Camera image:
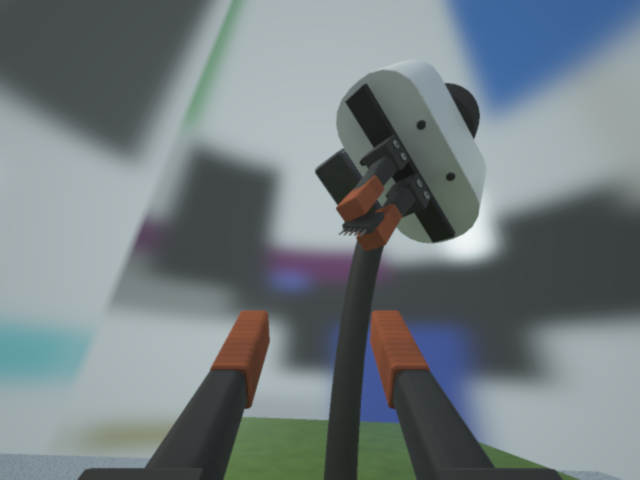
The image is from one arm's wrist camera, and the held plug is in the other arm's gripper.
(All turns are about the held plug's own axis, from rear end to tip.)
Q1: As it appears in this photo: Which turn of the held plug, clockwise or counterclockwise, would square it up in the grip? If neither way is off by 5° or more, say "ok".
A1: Counterclockwise
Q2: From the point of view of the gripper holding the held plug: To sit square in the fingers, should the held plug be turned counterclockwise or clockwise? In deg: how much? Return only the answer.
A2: 23° clockwise
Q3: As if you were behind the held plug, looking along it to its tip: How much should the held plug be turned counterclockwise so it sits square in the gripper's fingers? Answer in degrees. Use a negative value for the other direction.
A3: -23
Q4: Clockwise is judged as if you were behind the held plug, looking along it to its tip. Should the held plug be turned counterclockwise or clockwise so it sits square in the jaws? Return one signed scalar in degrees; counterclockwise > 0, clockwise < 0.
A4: -23
